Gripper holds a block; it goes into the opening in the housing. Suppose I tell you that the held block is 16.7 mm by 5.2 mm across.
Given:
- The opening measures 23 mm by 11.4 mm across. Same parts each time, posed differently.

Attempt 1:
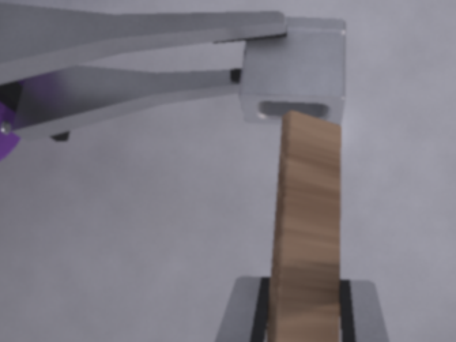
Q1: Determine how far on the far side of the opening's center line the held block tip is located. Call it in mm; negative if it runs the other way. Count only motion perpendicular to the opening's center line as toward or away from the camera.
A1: -21.4
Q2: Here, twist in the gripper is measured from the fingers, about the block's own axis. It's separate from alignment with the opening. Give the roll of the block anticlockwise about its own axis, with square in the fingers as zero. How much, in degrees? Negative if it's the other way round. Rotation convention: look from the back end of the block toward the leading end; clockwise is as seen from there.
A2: -31
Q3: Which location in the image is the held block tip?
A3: (312, 120)
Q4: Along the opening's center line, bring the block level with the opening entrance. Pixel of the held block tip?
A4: (314, 79)
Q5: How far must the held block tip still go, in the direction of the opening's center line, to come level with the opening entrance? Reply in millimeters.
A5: 13.0 mm

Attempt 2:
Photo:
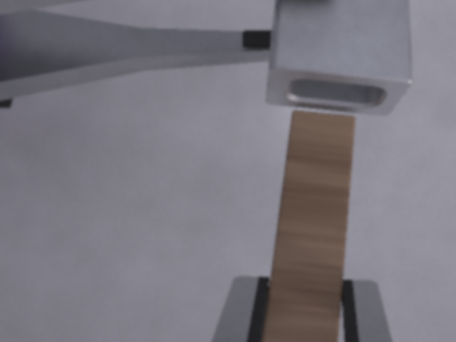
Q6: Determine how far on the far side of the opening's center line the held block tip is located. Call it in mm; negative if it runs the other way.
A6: 11.9
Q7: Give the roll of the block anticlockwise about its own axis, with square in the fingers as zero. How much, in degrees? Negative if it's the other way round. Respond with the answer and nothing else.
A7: 0
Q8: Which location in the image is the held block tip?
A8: (323, 115)
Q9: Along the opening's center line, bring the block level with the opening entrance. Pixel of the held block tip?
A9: (323, 113)
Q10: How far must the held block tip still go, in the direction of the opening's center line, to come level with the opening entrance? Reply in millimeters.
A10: 0.7 mm

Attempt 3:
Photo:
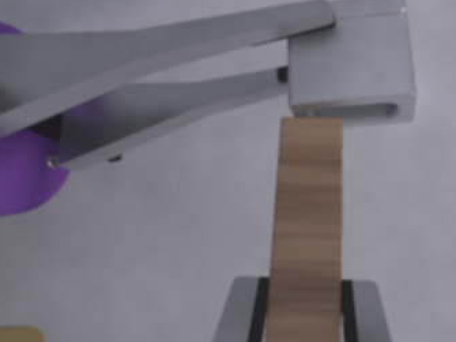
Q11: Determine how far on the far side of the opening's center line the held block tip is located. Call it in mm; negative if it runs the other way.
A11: 0.9
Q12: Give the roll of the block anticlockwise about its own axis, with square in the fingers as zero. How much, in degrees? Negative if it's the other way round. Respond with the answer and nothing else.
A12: 5
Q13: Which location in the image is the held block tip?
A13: (312, 120)
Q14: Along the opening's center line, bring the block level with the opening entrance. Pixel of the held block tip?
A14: (312, 117)
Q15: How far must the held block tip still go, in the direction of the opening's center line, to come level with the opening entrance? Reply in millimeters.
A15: 0.8 mm

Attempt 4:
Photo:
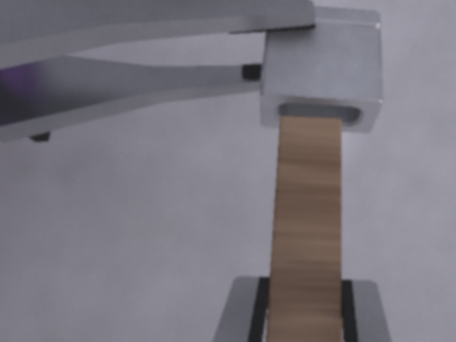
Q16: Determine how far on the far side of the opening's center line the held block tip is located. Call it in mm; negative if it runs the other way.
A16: -2.4
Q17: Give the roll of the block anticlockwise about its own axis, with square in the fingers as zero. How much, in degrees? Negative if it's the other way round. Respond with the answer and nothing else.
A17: -2
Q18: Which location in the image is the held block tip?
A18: (310, 120)
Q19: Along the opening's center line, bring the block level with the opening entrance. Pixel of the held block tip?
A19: (311, 111)
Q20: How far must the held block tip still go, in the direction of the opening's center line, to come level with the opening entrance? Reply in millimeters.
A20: 2.8 mm

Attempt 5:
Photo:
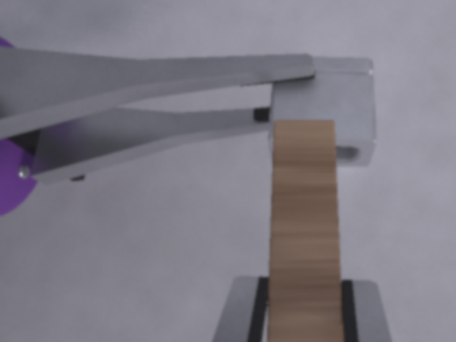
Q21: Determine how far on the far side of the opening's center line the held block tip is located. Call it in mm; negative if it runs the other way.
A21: -22.5
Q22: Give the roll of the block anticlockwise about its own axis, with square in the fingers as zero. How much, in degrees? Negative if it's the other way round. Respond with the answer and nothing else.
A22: 1
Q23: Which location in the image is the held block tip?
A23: (304, 123)
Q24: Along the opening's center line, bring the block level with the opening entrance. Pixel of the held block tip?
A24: (304, 122)
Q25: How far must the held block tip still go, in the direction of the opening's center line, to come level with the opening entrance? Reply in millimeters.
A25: 0.4 mm

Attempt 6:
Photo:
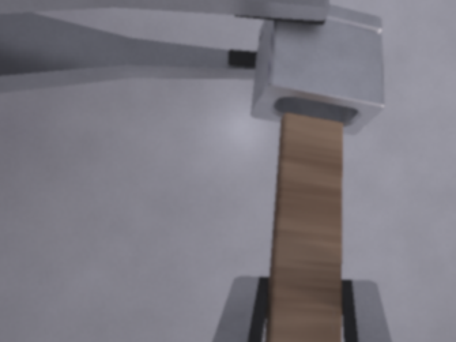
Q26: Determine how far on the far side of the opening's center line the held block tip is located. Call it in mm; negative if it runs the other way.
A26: -0.4
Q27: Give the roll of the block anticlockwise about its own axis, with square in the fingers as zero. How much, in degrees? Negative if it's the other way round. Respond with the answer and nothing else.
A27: -18
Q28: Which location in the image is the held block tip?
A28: (312, 120)
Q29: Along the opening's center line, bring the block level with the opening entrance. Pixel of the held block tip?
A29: (312, 111)
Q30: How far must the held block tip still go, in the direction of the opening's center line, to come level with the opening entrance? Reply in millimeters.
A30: 2.6 mm

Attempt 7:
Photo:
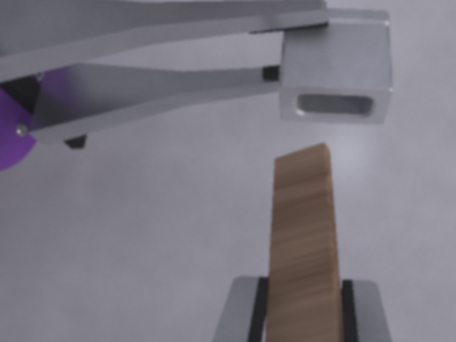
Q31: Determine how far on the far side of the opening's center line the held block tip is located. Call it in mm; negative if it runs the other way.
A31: 8.5
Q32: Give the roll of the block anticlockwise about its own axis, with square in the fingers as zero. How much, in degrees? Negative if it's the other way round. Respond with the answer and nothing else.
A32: 24
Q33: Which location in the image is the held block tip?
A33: (302, 154)
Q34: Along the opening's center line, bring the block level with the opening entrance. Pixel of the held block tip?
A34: (304, 119)
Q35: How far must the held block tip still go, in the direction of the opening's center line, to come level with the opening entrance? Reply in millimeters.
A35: 12.2 mm

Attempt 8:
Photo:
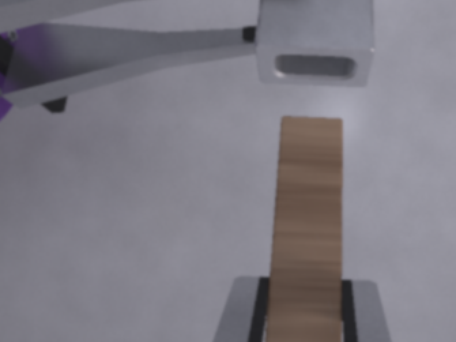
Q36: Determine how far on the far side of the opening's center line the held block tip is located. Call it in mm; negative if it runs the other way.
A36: 0.0
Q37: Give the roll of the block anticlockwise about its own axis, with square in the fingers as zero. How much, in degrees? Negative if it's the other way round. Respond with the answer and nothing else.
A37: 0
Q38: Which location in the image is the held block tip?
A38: (312, 120)
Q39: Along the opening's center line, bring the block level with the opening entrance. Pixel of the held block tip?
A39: (314, 67)
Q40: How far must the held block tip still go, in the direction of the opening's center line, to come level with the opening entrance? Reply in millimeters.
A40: 16.7 mm
